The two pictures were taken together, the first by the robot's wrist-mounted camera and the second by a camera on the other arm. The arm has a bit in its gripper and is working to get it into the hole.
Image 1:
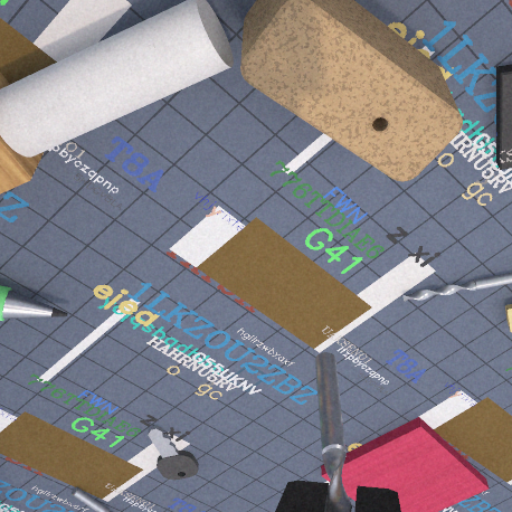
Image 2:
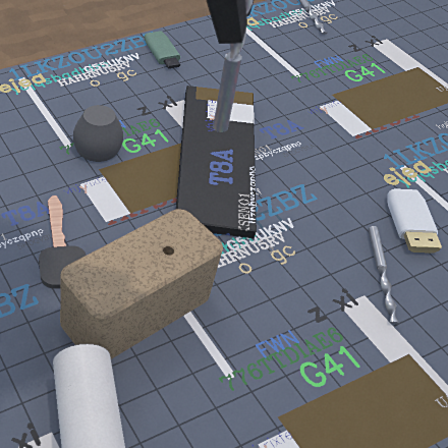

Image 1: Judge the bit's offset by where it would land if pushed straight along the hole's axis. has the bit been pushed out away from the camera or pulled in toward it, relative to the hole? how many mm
pushed out away from the camera, 5.7 mm
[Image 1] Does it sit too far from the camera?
Yes.
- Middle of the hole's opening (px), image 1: (380, 125)
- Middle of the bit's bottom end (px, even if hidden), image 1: (325, 358)
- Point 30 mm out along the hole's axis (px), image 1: (394, 181)
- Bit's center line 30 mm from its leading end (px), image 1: (336, 480)
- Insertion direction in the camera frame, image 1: [-0.07, -0.61, 0.79]
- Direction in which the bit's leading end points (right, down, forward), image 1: [-0.08, -0.58, 0.81]
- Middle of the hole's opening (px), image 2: (168, 249)
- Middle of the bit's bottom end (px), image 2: (220, 128)
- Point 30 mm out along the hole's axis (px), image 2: (178, 197)
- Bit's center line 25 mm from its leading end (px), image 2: (234, 53)
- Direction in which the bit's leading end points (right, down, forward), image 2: [0.02, 0.67, 0.74]
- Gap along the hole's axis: 82.0 mm
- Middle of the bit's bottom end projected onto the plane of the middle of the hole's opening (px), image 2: (180, 297)
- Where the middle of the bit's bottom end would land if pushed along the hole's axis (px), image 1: (307, 155)
